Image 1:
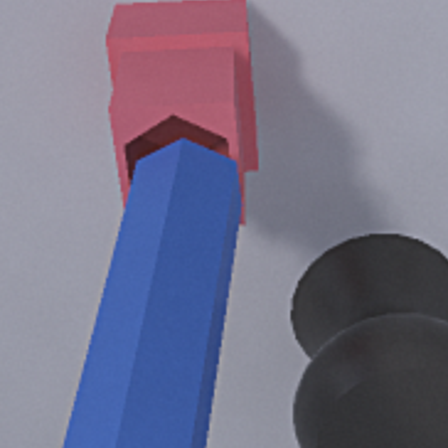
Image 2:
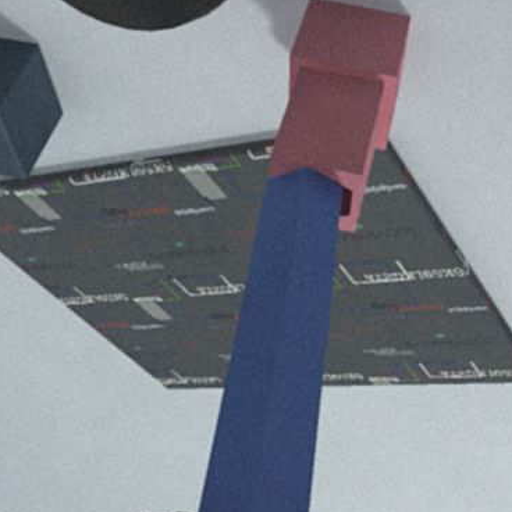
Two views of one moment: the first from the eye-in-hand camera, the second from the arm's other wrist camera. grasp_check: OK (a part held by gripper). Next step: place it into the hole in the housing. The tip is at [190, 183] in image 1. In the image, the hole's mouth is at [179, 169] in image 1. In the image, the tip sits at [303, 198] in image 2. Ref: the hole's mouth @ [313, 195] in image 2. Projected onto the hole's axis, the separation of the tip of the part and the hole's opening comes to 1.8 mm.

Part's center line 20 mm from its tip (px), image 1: [168, 294]
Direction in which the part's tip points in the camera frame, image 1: [0.00, -0.70, 0.71]
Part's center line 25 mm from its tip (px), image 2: [285, 317]
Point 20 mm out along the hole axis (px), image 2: [283, 301]
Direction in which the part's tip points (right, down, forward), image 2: [0.03, -0.56, 0.83]
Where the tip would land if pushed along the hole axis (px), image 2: [306, 190]
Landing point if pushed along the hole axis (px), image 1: [190, 177]

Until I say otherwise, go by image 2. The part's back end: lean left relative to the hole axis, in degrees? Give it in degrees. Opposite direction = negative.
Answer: -5

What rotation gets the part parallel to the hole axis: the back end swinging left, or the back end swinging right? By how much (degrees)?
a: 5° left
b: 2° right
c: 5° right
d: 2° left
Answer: a

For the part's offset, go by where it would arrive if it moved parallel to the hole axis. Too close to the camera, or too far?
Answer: Too close.

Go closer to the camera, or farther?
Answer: Farther.

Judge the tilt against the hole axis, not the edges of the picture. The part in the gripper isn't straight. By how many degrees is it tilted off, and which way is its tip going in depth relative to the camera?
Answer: 14°, tip away from the camera

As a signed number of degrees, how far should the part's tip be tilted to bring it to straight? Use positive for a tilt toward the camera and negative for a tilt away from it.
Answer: +14°
